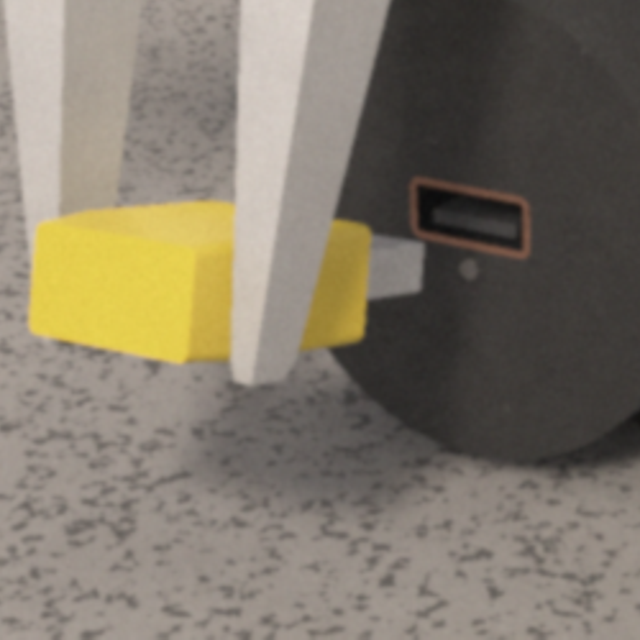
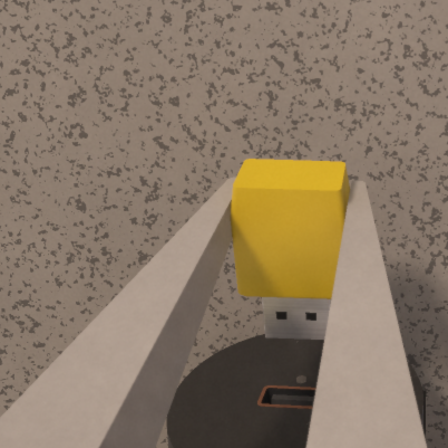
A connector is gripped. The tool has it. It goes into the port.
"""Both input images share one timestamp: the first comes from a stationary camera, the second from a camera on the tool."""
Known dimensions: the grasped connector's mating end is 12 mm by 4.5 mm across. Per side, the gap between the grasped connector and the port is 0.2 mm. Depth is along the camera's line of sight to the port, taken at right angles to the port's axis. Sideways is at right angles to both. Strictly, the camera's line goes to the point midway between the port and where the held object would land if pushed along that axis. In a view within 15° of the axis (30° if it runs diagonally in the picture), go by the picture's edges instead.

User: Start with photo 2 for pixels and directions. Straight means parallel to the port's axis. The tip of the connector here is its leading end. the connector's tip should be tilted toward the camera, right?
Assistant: yes
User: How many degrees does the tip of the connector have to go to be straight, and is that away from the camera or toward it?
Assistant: 14°, toward the camera
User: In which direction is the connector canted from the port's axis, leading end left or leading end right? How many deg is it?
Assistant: Right, 1°
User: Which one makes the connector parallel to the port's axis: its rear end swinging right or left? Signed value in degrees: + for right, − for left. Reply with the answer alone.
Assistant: 1
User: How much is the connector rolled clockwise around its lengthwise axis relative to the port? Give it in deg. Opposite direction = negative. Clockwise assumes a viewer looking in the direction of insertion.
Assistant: -3
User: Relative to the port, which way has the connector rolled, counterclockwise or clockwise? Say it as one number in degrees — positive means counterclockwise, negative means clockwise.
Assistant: 3
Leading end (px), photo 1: x=371, y=258
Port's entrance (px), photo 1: x=469, y=217
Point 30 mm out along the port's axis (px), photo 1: x=270, y=323
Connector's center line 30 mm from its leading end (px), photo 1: x=141, y=287
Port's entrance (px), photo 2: x=295, y=397
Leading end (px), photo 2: x=299, y=330
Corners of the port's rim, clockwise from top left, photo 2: x=267, y=387, x=330, y=390, x=325, y=407, x=260, y=403
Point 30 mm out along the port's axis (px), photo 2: x=291, y=249
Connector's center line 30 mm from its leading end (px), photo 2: x=292, y=192
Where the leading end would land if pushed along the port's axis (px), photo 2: x=301, y=398
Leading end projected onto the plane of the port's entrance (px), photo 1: x=459, y=212
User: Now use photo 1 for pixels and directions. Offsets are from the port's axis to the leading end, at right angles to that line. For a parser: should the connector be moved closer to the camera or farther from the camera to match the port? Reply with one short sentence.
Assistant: It should be moved closer to the camera.
